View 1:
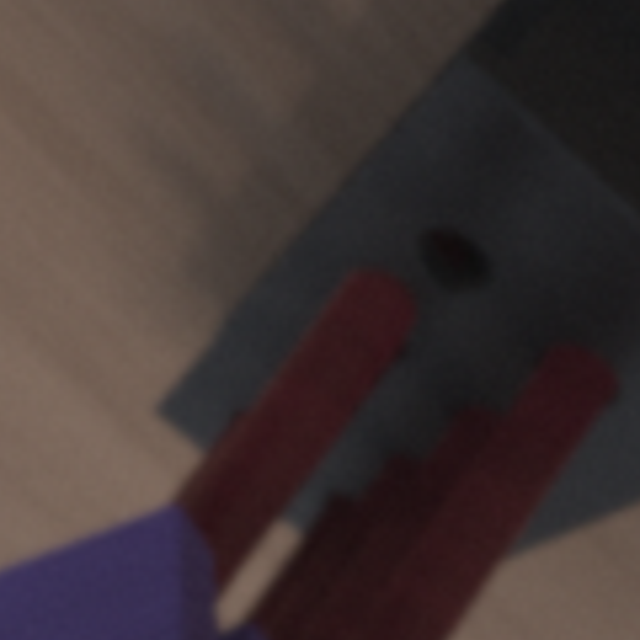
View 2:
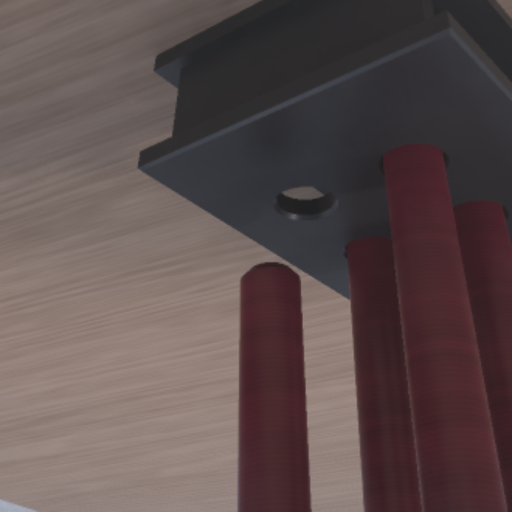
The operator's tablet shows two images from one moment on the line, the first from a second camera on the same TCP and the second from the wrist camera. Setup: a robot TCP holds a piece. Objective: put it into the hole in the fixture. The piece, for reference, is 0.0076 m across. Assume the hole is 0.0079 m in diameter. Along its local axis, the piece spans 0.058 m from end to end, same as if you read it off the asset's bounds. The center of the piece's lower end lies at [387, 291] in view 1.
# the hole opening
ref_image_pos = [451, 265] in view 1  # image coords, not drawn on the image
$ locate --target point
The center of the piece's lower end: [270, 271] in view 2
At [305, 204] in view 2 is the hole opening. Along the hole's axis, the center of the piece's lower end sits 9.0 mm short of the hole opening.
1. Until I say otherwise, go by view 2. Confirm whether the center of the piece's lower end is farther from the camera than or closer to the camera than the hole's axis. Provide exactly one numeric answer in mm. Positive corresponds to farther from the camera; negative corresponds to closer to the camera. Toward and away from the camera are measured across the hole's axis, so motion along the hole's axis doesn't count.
0.1
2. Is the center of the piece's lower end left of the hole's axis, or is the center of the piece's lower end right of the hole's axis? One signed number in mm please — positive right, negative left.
-4.7
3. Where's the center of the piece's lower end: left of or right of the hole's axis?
left
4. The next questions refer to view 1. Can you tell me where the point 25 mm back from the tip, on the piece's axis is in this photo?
[243, 492]
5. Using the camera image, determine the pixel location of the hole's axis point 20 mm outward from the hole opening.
[342, 411]
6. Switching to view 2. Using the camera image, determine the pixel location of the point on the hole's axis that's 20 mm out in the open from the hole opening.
[309, 368]
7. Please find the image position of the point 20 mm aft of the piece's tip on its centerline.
[273, 462]
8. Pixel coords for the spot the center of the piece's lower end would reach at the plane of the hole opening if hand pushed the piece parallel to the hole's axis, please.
[271, 204]
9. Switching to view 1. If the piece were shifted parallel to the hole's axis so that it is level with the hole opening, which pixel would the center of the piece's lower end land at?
[436, 226]
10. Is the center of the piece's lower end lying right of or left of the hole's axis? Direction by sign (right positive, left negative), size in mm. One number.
-3.4
